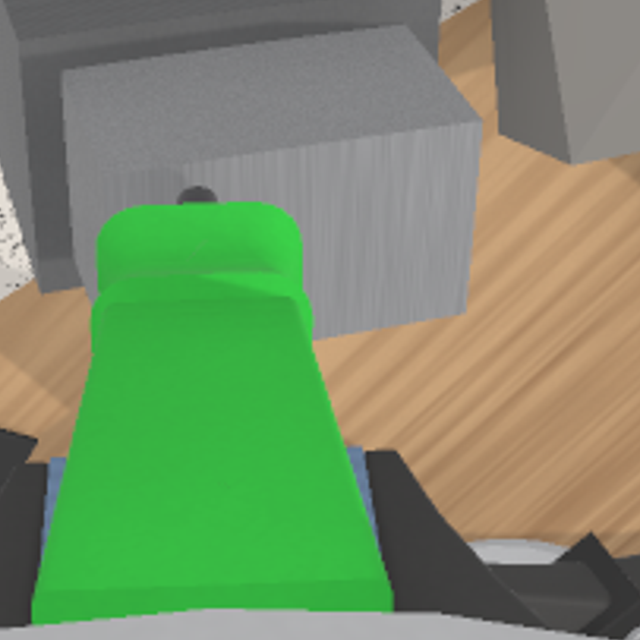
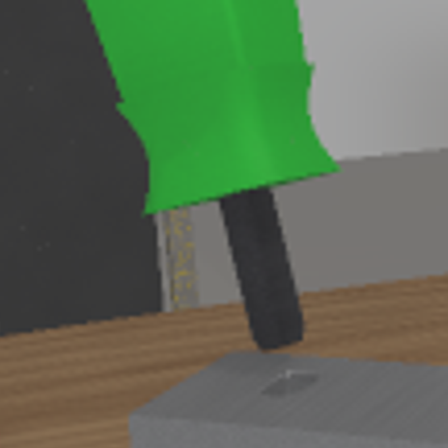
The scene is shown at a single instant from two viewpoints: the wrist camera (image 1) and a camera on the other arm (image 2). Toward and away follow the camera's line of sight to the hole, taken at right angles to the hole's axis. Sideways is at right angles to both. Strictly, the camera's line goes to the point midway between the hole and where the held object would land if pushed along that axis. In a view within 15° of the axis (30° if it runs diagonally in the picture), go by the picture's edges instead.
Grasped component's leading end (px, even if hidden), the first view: (197, 216)
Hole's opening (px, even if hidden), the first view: (224, 246)
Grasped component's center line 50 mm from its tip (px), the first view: (208, 512)
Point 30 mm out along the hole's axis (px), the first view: (310, 421)
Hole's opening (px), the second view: (288, 383)
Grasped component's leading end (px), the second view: (282, 345)
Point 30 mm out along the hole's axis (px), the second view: (269, 121)
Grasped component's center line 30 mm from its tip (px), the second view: (220, 96)
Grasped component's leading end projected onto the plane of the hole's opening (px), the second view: (283, 366)
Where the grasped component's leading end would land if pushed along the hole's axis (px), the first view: (191, 203)
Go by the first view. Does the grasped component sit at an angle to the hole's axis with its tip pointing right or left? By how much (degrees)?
Right, 10.5°
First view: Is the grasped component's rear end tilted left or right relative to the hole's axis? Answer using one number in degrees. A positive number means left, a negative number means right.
10.5
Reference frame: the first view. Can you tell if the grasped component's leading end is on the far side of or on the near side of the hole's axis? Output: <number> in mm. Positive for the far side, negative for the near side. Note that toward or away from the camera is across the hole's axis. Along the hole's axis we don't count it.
-6.8
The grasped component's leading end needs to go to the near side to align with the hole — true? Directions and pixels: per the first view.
No
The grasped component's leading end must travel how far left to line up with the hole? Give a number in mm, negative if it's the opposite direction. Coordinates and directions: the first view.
-1.1
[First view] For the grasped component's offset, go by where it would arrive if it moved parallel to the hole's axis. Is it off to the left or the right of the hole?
left
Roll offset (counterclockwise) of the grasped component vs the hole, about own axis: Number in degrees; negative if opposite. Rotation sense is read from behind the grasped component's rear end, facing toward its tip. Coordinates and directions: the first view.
-0.2
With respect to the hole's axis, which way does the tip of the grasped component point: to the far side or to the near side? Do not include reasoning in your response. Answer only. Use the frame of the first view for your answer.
Far side
